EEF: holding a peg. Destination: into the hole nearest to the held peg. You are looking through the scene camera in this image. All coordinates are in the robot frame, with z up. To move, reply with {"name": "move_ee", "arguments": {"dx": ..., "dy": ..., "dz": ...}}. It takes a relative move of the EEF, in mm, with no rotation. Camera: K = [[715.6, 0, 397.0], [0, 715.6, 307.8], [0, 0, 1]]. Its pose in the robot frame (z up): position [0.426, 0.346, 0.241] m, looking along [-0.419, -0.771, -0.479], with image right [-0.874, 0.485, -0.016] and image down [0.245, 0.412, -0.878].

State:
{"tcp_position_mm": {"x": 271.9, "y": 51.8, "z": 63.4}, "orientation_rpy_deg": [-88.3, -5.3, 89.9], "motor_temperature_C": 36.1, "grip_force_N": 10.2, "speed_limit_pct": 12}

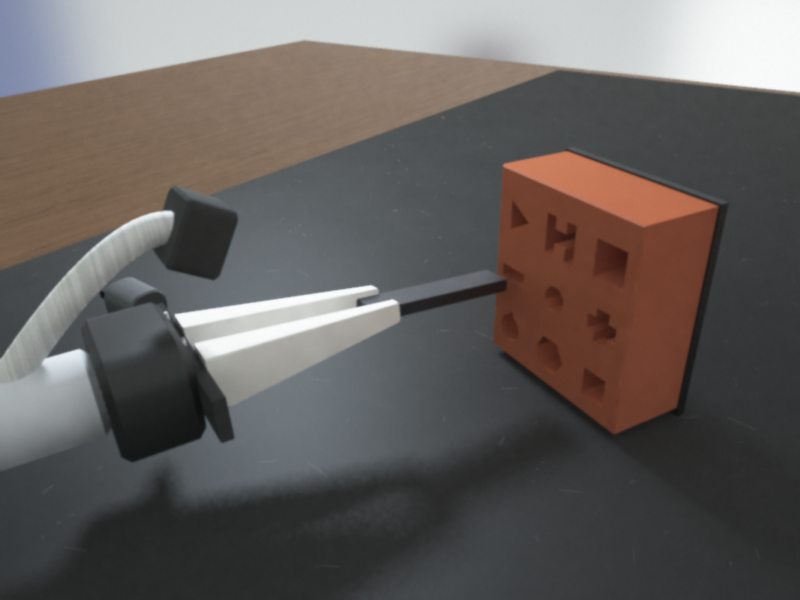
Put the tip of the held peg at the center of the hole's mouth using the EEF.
{"name": "move_ee", "arguments": {"dx": -10.3, "dy": 0.6, "dz": 0.9}}
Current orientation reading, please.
[-88.3, -5.3, 89.9]
